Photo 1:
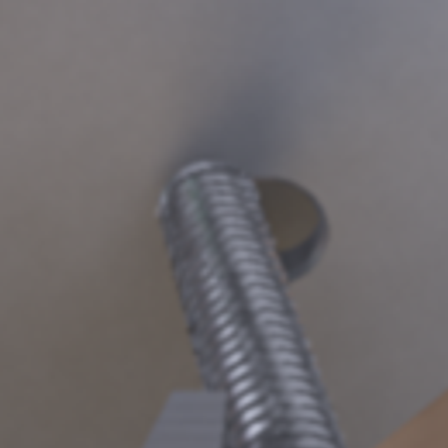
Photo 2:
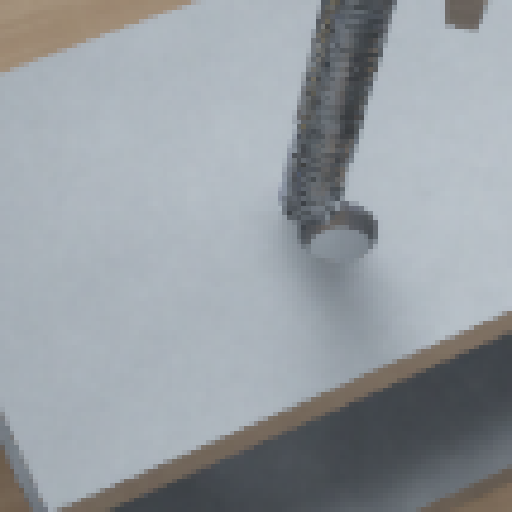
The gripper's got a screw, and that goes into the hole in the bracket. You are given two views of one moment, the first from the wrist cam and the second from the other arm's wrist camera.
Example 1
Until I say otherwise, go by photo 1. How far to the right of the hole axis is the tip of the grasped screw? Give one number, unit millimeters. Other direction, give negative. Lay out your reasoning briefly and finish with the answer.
Tip at (206, 203), hole at (267, 231)
Gap along the axis ≈ 0.9 mm
Pushed straight in, it lands at (207, 198)
Its miss has a component of 62.8 px to the left
Scale that way ≈ 12.84 px/mm
Offset = 62.8 / 12.84 = 4.9 mm
Answer: -4.9
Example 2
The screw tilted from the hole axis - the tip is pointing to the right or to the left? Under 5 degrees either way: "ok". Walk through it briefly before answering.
Tip at (206, 203)
30 mm back along its center line: (276, 431)
If it were straight, that would be at (178, 430)
The difference has a component of 98.0 px to the right
At about 15.29 px/mm, that's 98.0 / 15.29 = 6.4 mm
Its tail end leans asin(6.4 / 30) = 12° that way, so its tip points to the left
Answer: Left
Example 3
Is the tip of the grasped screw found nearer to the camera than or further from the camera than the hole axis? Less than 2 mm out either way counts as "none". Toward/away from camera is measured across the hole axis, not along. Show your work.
Photo 1: tip at (206, 203), hole at (267, 231)
Photo 2: tip at (309, 201), hole at (338, 231)
Let g be the gap along the axis, d the offset away from photo 1's camera, and s the offset to the right in photo 1
s ≈ -4.9 mm
In photo 1 it looks -1.8 mm out along the axis: 0.49 g + 0.87 d + 0.02 s = -1.8
In photo 2 it looks 3.9 mm out along the axis: 0.65 g - 0.69 d - 0.32 s = 3.9
Solving: g = 0.9 mm, d = -2.5 mm
Answer: Nearer
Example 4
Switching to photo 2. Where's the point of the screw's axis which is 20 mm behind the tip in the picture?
(335, 94)
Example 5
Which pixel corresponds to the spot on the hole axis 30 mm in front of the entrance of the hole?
(328, 48)
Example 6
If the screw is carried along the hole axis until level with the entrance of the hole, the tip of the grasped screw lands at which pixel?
(309, 206)
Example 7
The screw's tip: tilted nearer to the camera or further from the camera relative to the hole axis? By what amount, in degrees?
5 degrees further
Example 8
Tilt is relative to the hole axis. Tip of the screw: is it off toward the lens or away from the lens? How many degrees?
Away from the lens, 5°
